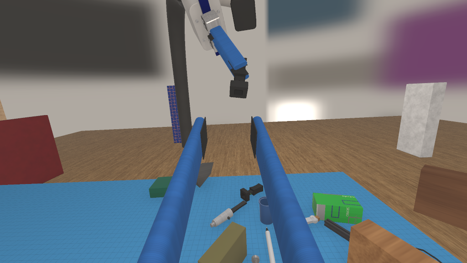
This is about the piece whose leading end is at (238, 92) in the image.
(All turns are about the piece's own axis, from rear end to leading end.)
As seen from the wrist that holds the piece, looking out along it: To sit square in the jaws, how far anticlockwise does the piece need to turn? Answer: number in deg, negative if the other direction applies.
-13
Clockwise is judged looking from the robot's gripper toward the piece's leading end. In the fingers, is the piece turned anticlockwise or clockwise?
Anticlockwise
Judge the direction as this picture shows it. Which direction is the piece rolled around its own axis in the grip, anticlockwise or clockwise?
Clockwise
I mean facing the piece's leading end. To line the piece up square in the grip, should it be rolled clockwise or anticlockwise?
Anticlockwise
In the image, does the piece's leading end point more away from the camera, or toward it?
Toward
